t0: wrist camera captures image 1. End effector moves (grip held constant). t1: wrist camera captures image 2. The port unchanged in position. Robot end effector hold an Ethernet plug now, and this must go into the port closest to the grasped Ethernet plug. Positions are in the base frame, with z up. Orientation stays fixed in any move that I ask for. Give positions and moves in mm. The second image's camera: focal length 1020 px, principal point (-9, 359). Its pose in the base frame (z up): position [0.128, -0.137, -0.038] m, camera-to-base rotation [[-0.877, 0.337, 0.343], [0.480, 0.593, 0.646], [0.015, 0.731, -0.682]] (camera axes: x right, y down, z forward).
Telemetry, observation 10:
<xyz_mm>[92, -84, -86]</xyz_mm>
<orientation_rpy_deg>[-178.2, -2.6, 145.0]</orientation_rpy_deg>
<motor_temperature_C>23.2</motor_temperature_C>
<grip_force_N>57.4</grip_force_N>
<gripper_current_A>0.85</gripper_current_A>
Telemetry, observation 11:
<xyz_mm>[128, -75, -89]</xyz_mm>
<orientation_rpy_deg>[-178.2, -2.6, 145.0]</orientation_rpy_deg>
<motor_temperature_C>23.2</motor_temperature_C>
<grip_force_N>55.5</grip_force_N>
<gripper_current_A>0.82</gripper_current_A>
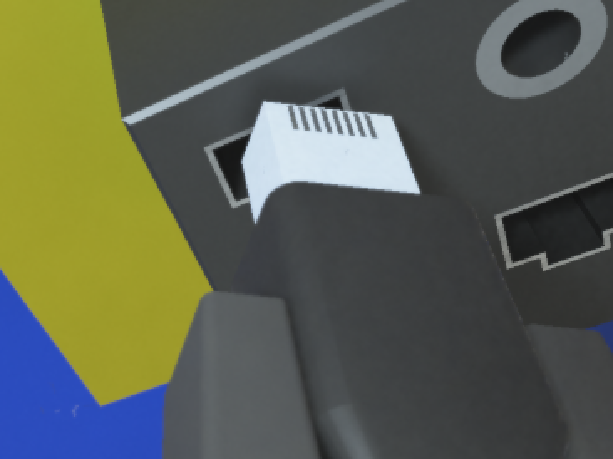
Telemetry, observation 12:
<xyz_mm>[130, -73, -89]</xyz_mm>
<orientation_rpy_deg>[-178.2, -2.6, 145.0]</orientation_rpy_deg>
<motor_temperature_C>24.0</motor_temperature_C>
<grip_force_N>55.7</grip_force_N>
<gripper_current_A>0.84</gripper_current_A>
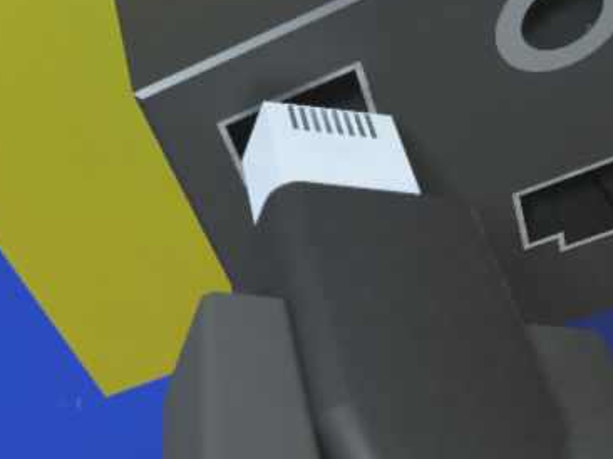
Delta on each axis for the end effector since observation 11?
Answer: [2, 2, 0]

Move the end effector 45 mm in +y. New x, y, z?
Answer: [130, -28, -89]
